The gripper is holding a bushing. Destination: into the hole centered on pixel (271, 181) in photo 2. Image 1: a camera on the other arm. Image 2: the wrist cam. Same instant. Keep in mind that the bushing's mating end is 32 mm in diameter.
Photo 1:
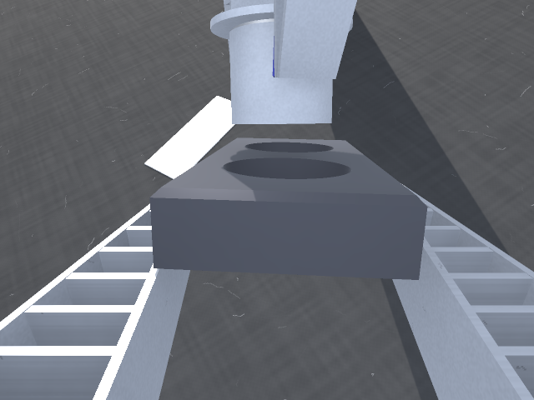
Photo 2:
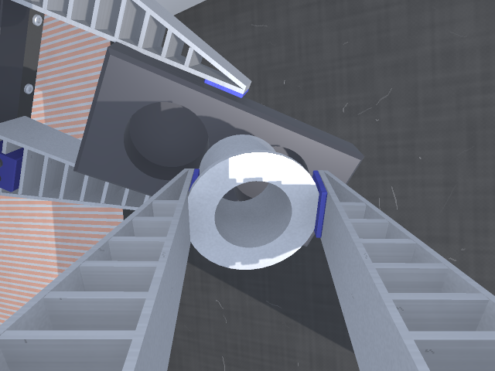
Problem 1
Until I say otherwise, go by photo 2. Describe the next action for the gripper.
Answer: Swing the bushing's back end 3° left, pivoting on its leading end. Shift the bushing 11.3 mm right and 12.2 mm away from the camera. Then slide it straight in.
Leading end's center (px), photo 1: [281, 123]
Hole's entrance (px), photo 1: [289, 146]
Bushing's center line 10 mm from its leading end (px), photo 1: [281, 91]
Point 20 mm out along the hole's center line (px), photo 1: [290, 90]
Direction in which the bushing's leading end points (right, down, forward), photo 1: [0.01, 0.98, 0.19]
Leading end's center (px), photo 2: [240, 173]
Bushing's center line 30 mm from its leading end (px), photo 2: [253, 215]
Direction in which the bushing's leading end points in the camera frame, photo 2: [-0.16, -0.46, 0.87]
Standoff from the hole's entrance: 9.2 mm
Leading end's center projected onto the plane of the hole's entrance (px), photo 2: [238, 163]
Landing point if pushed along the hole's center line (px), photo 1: [280, 152]
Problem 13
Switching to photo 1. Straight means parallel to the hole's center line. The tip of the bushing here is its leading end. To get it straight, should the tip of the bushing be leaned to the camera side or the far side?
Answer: Lean it 3° to the far side.
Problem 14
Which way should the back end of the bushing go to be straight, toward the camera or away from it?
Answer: Toward the camera, by 3°.
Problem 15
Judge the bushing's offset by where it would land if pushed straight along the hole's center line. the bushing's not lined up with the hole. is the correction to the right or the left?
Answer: to the right
